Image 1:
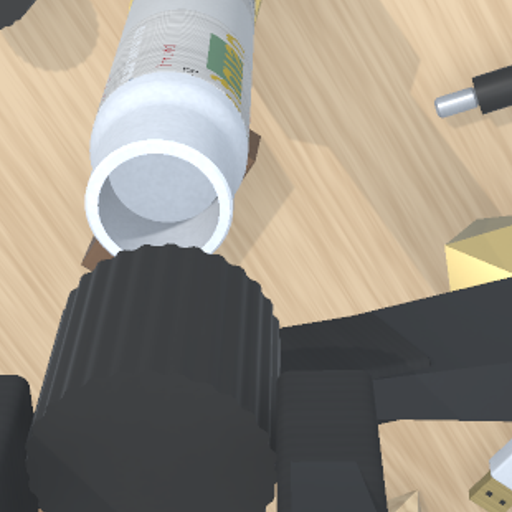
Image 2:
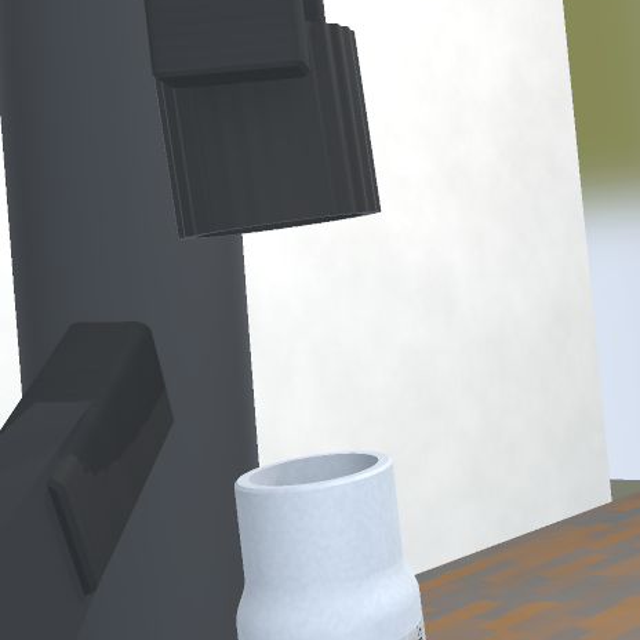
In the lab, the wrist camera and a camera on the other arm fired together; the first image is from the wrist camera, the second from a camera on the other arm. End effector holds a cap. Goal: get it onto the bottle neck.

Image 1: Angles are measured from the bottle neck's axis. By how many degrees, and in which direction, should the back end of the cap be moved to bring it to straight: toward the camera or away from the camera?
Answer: 2°, toward the camera

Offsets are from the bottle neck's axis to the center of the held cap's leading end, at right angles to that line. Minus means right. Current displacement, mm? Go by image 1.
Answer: -3.9 mm

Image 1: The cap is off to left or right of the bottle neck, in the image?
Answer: Right
